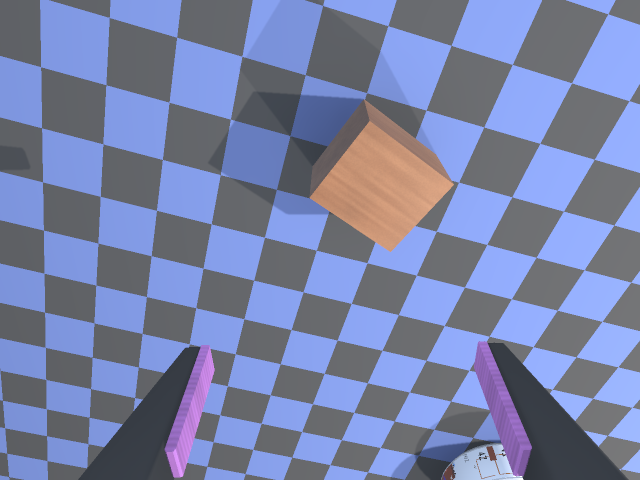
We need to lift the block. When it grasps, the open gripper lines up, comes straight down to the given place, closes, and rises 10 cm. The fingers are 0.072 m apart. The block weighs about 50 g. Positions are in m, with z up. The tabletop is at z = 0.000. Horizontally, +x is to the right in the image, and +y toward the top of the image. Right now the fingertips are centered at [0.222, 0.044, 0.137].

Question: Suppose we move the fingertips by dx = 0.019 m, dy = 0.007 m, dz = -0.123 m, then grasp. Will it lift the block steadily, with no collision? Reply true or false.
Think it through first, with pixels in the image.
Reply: Open fingertips: [304, 172] and [450, 168]
Their height above the table: 0.014 m
Way in: clear.
The fingers overlap it by 0.026 m from their tips.
Width at the pads: 0.063 m
Once gripped, the pads press on it head-on.
Weight: about 50 g
Center of mass: [377, 174], 0.001 m horizontally from the middle of where it's gripped
The pads can hold that.
Answer: true
